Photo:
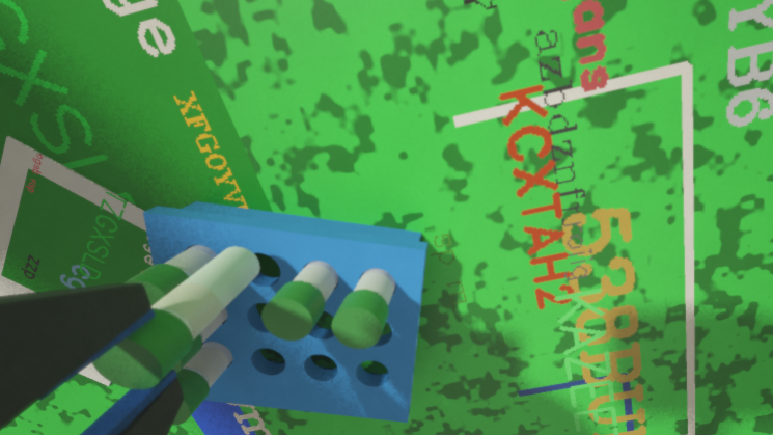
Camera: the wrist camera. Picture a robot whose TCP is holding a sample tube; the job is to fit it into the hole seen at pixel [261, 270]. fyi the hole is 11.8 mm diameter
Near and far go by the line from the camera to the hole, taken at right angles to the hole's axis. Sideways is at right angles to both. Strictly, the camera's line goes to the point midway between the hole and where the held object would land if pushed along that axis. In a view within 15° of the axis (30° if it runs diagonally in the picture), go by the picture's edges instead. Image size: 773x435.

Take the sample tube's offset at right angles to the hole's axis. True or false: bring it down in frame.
True
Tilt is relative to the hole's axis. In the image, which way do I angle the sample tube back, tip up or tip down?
Tip down
